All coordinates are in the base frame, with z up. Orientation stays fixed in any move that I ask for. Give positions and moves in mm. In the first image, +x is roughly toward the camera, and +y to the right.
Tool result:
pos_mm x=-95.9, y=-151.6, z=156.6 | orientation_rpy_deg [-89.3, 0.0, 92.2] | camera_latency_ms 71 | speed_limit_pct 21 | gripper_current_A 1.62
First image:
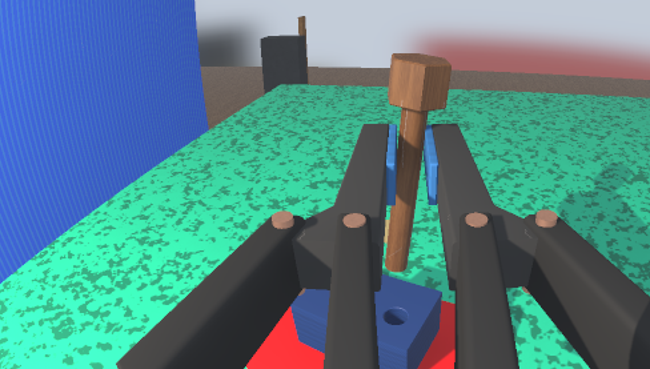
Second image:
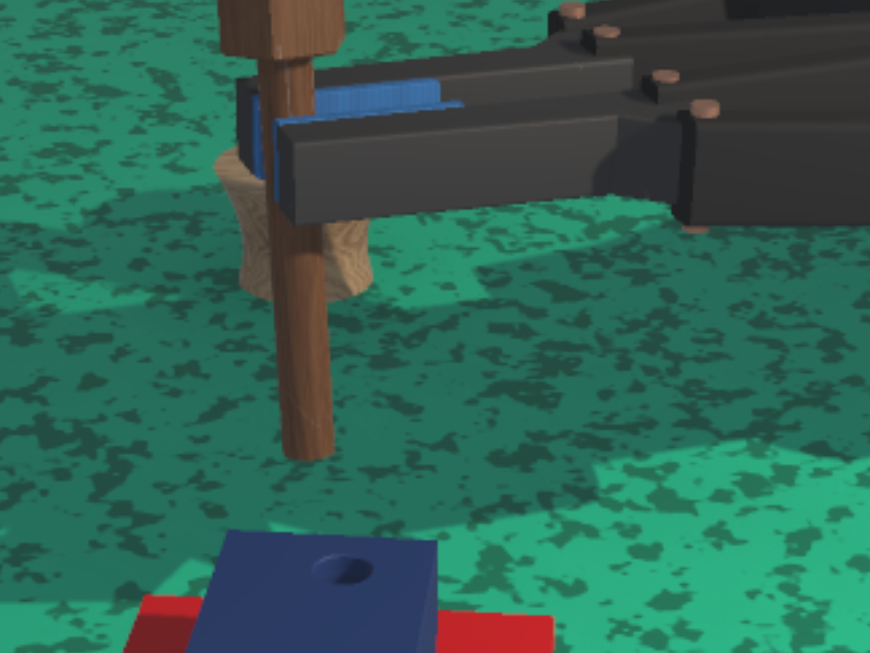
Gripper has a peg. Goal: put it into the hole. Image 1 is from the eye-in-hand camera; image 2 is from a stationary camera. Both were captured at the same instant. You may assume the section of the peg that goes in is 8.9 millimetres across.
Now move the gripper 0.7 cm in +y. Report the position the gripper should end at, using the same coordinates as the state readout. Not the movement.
x=-95.9, y=-144.6, z=156.6
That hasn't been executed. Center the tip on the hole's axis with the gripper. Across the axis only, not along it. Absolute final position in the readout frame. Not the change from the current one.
x=-90.2, y=-151.6, z=156.6
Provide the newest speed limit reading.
21%
